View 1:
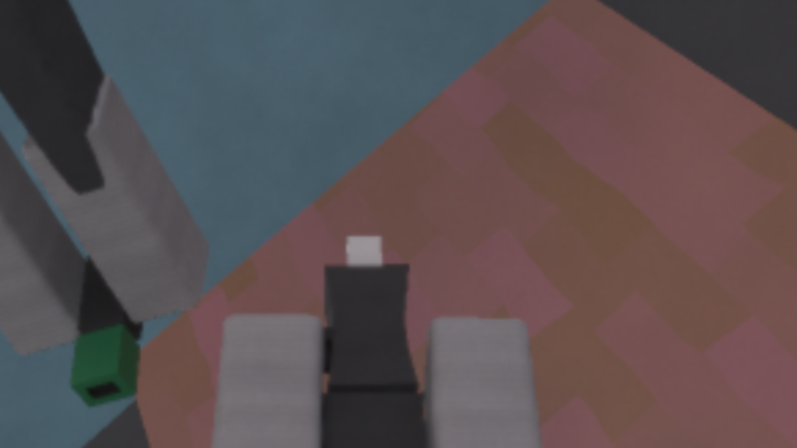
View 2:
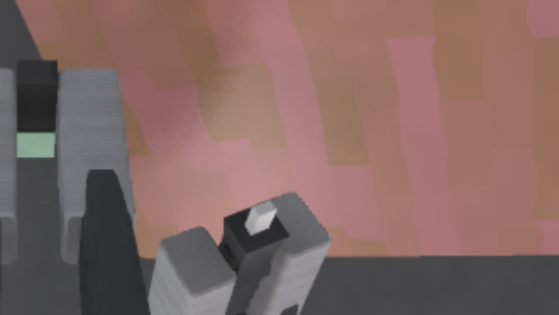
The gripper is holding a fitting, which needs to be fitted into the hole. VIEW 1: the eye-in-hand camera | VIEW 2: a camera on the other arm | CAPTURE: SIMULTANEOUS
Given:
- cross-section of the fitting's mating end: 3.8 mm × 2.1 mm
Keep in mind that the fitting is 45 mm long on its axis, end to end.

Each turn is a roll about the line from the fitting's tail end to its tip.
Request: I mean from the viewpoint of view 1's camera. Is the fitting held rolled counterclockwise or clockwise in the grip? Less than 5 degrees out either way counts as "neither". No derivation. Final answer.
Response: neither
